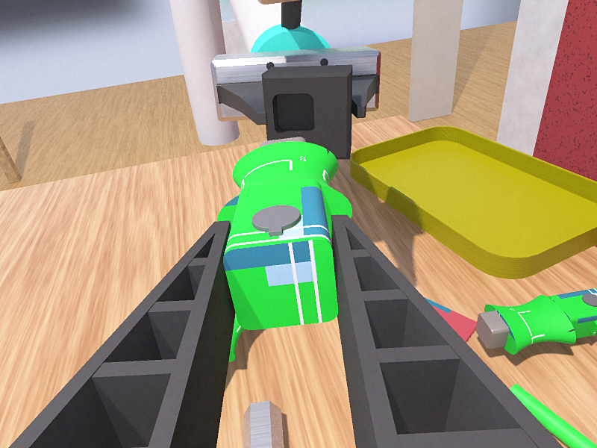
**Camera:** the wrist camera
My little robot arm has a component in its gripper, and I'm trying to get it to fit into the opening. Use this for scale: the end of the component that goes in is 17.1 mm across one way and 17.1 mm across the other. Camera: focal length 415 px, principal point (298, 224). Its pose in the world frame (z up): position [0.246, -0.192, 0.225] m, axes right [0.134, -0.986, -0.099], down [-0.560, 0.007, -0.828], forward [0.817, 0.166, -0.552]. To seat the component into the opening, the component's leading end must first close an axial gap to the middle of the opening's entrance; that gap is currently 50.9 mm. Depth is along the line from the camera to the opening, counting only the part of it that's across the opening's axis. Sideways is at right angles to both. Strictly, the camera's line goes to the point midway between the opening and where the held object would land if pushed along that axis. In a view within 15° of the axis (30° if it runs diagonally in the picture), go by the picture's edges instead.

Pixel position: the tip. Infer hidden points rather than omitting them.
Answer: (285, 160)
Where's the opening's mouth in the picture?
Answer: (293, 114)
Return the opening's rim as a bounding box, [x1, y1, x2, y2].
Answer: [271, 93, 314, 135]
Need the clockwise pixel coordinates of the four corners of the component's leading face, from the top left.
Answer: (260, 142), (304, 136), (309, 178), (267, 183)
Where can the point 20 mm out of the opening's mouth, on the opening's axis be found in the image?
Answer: (286, 126)
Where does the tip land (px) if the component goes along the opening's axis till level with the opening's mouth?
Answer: (303, 124)
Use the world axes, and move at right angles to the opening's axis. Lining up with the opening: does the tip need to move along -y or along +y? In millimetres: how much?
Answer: +y, 4.4 mm
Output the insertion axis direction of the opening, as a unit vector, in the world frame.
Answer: [0.99, 0.00, -0.10]
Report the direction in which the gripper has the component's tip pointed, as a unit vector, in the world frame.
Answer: [0.98, 0.16, -0.10]
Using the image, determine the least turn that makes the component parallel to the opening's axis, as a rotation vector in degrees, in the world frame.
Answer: [-1, 0, -9]
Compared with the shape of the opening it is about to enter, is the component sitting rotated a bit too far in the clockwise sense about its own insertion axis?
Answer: No
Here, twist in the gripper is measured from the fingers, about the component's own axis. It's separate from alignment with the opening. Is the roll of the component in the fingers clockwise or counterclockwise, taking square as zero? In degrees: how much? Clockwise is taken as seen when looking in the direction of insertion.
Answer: counterclockwise, 4.1 degrees
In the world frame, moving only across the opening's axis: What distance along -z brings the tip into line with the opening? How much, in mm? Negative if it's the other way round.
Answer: -4.8
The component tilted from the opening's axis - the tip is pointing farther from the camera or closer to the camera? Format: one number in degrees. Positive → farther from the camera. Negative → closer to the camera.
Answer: 5.1
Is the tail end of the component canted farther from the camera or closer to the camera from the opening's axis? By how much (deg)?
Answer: closer, 5.1 degrees
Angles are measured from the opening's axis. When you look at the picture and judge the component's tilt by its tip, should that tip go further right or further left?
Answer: The tip should go further right.
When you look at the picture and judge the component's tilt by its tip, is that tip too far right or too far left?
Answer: The tip is too far left.
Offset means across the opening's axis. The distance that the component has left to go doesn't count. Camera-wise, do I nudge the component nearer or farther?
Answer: nearer
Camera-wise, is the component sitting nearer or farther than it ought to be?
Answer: farther
